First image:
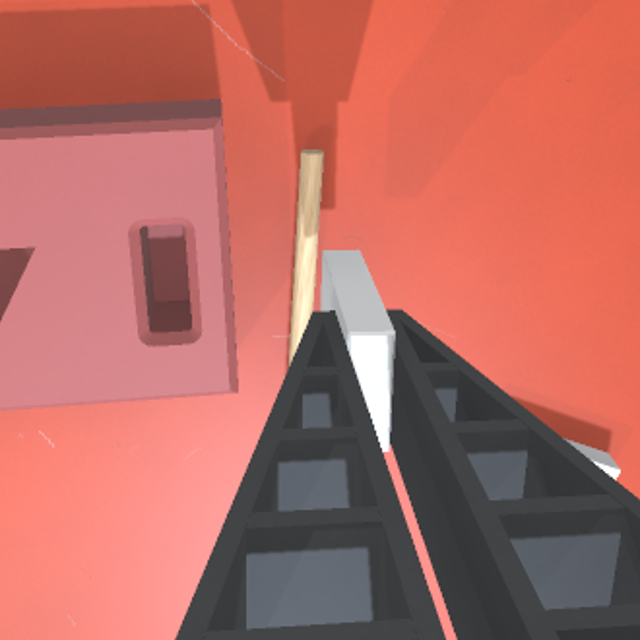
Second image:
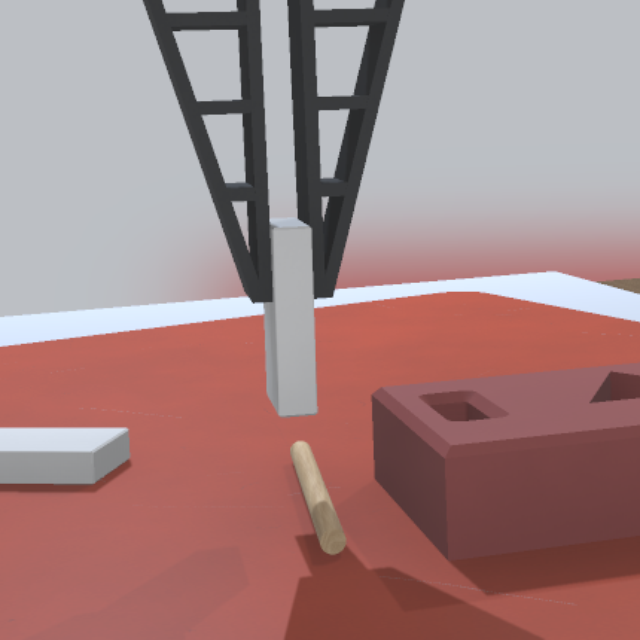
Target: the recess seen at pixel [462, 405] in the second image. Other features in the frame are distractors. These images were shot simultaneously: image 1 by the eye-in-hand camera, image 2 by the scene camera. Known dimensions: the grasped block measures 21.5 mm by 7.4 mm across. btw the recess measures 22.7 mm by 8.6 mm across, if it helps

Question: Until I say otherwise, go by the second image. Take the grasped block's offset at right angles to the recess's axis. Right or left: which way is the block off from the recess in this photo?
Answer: It's off to the left.

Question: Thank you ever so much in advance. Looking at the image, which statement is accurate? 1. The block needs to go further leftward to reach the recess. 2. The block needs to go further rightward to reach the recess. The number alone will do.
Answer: 2

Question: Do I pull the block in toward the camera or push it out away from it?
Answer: Push it out away from the camera, 2 mm.
